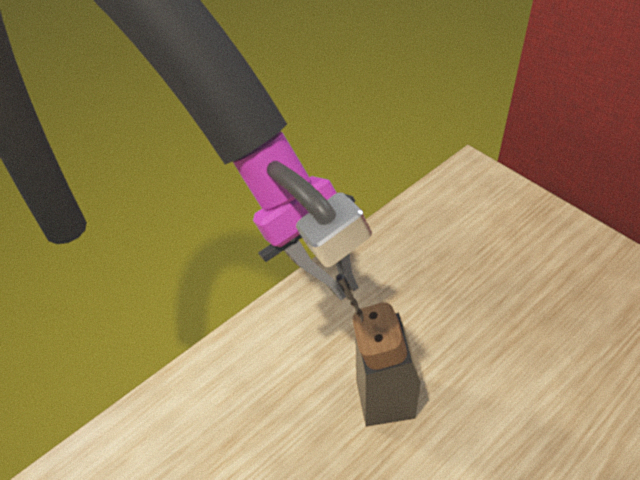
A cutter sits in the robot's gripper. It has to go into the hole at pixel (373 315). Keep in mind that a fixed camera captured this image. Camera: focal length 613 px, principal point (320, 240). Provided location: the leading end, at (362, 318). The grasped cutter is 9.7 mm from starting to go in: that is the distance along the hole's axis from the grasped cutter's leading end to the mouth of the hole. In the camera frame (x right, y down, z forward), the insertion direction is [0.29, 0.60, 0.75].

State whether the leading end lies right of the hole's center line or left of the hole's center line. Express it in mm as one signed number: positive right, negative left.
-10.5

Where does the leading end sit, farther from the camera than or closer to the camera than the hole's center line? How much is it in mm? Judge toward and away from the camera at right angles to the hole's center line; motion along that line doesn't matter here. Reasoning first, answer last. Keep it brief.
Leading end at (362, 318), hole at (373, 315)
Gap along the axis ≈ 9.7 mm
Pushed straight in, it lands at (364, 324)
Its miss has a component of 4.2 px closer to the camera
Scale that way ≈ 0.92 px/mm
Offset = 4.2 / 0.92 = 4.6 mm
Answer: 4.6 mm closer

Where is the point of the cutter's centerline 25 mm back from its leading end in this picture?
(354, 305)

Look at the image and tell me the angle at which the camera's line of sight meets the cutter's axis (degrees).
33

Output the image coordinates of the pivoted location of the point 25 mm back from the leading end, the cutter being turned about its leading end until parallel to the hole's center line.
(355, 304)

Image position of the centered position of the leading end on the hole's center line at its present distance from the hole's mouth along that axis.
(370, 310)
